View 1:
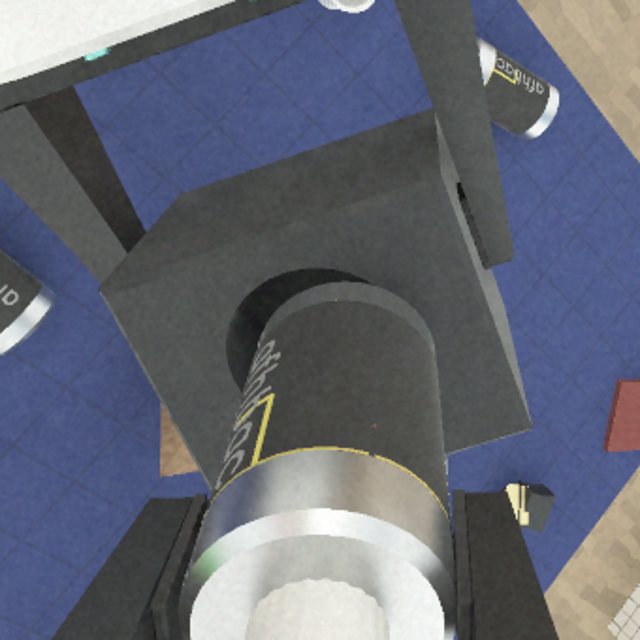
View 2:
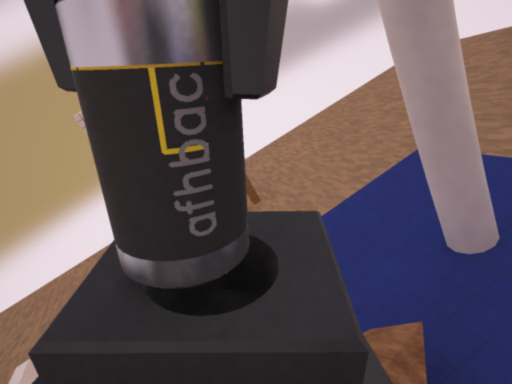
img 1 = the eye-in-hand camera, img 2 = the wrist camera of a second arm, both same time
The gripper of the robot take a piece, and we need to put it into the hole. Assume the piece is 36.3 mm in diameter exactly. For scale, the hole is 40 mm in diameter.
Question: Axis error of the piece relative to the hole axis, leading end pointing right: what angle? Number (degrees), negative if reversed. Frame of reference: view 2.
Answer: 1
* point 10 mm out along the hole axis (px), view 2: [209, 236]
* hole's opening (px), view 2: [212, 265]
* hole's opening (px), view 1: [320, 352]
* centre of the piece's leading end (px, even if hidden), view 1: [347, 355]
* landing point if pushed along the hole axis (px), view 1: [349, 343]
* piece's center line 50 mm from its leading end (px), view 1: [327, 545]
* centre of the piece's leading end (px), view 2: [187, 252]
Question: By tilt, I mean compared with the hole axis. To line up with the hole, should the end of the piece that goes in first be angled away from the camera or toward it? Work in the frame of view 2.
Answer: away
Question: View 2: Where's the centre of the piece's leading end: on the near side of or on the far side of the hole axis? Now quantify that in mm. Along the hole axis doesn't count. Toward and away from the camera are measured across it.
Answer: far side, 1.6 mm
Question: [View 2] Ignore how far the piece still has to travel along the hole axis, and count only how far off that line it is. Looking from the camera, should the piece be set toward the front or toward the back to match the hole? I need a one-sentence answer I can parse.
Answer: It should be set toward the front.
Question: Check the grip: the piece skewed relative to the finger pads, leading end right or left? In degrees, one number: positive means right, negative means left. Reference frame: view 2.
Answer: 2
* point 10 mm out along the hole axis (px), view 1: [314, 379]
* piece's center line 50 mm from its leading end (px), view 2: [160, 69]
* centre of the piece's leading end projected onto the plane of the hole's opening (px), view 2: [189, 265]
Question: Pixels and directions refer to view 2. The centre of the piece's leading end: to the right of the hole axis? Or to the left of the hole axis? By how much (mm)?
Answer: left, 6.6 mm
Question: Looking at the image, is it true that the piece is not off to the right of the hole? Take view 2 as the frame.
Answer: Yes
